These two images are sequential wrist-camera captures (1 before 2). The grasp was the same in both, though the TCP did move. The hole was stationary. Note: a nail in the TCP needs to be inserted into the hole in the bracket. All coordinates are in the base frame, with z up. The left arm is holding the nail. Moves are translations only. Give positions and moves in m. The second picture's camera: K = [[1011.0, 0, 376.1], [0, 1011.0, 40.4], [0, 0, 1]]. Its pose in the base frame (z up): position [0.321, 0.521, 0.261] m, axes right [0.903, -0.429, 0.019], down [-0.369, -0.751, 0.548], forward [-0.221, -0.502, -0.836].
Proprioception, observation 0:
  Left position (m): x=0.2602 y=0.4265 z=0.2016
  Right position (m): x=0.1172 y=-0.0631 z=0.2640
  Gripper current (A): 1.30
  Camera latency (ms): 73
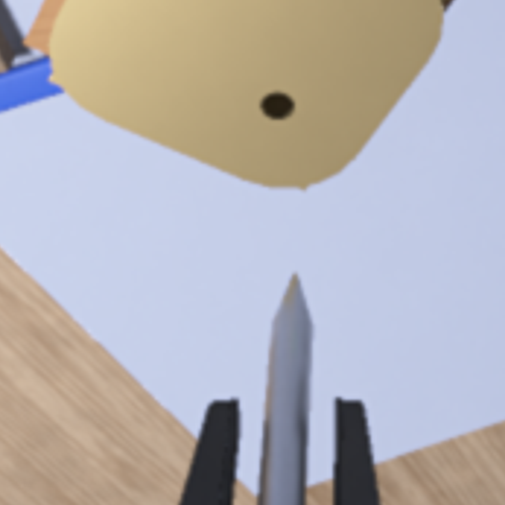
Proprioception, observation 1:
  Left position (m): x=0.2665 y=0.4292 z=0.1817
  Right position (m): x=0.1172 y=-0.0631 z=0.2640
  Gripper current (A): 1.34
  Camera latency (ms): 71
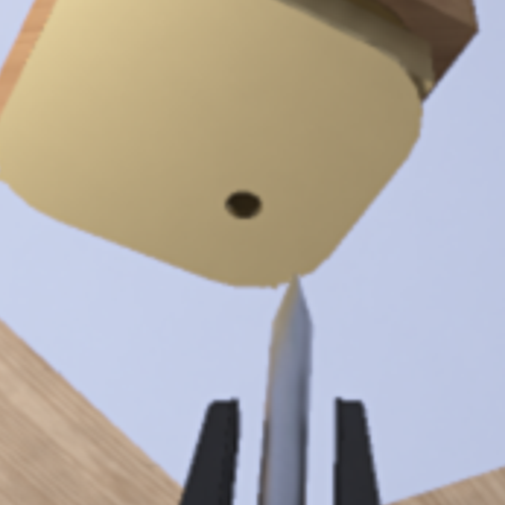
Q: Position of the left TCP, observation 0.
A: x=0.2602 y=0.4265 z=0.2016
